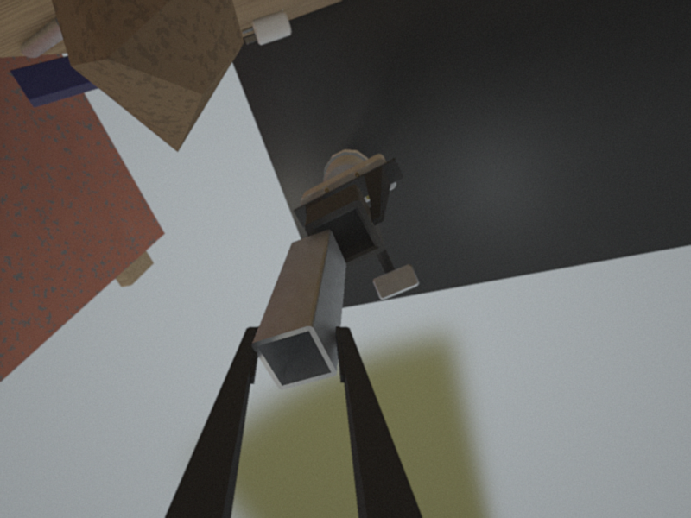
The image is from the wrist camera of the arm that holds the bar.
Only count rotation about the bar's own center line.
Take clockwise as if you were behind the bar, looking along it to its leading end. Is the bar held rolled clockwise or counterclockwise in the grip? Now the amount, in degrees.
26° counterclockwise

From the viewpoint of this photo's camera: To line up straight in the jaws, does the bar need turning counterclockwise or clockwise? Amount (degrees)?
26° clockwise

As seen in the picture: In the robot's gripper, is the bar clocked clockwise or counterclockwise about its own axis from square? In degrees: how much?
26° counterclockwise

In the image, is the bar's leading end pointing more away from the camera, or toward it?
away

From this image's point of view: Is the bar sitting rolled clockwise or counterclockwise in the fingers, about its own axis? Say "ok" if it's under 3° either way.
counterclockwise
